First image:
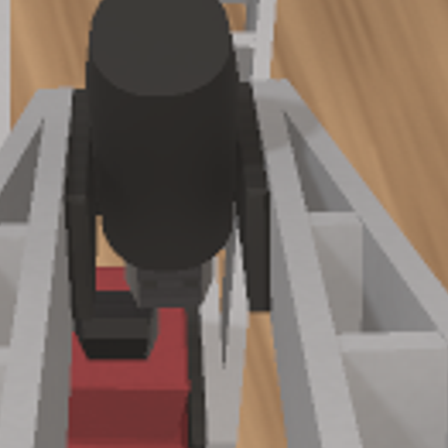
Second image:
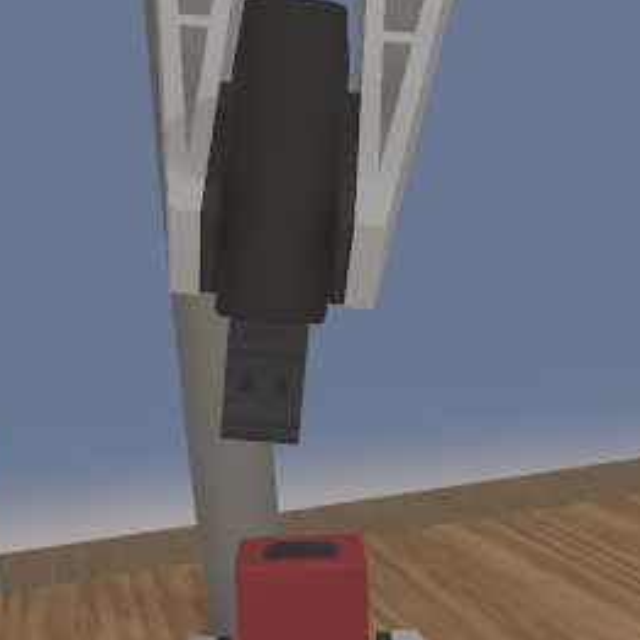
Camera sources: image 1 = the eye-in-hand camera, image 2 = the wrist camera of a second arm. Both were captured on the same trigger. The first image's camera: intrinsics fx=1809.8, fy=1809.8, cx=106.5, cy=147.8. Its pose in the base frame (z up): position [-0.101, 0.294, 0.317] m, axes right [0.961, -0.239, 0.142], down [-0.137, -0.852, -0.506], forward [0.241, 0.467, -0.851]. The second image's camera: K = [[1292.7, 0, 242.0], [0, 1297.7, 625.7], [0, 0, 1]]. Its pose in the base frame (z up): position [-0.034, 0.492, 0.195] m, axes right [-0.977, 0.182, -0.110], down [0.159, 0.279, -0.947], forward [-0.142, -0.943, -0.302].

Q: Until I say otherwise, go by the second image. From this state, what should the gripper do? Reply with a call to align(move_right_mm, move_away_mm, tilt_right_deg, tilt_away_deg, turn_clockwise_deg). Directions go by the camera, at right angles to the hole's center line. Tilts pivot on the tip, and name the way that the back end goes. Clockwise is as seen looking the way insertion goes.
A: align(3.8, -0.3, -7, -3, 0)
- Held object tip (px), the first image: [169, 271]
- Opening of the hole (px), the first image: [116, 325]
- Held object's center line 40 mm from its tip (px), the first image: [160, 44]
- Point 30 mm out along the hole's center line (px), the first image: [146, 169]
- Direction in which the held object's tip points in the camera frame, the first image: [0.05, 0.47, 0.88]
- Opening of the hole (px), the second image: [300, 549]
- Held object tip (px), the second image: [259, 437]
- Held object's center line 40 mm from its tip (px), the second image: [295, 20]
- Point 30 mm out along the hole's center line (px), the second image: [290, 257]
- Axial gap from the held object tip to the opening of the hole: 12.1 mm
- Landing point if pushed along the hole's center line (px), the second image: [264, 550]
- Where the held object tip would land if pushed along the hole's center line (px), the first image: [156, 327]
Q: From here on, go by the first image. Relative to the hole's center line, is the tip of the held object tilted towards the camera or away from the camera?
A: Away
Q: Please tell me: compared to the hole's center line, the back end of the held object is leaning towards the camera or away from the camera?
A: Towards
